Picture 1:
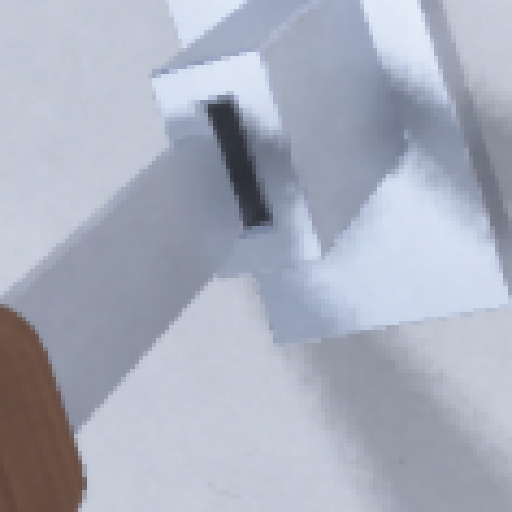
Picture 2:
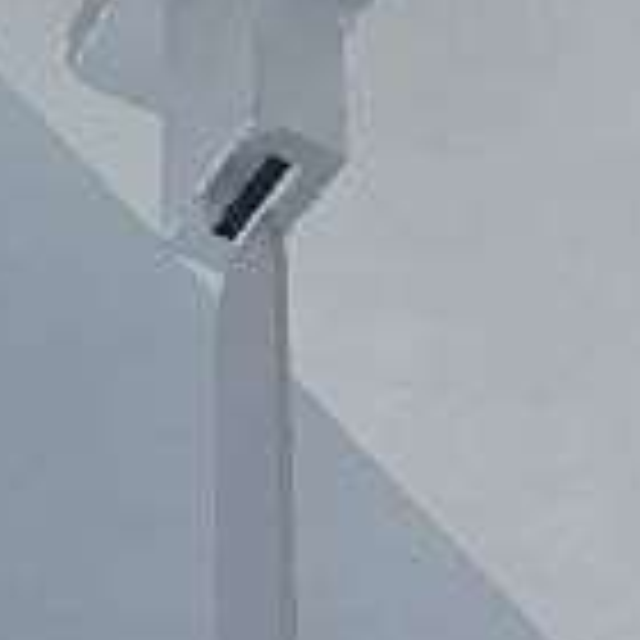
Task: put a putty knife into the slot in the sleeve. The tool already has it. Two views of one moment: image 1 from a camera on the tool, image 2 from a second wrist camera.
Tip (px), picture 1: [224, 176]
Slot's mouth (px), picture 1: [235, 166]
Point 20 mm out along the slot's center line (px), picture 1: [183, 218]
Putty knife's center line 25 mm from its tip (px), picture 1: [156, 245]
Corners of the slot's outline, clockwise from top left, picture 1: [202, 108], [229, 101], [268, 225], [241, 230]
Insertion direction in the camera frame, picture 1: [0.47, -0.22, 0.86]
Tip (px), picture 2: [249, 234]
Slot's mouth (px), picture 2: [251, 204]
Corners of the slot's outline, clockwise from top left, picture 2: [270, 160], [292, 170], [233, 246], [212, 237]
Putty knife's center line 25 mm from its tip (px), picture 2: [251, 394]
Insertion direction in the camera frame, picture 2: [-0.02, -0.89, 0.46]
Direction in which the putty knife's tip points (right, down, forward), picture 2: [-0.01, -0.89, 0.46]
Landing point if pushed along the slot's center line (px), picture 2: [249, 205]
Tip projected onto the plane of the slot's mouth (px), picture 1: [236, 164]
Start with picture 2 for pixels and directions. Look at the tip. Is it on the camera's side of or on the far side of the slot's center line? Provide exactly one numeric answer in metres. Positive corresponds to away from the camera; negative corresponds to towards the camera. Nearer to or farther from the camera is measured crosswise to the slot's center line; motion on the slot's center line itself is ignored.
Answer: +0.0001
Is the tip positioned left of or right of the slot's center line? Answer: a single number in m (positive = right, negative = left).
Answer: -0.0003
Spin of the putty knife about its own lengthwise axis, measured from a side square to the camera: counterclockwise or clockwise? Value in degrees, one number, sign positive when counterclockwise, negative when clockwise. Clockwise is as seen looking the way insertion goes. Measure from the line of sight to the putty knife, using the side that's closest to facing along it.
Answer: -31
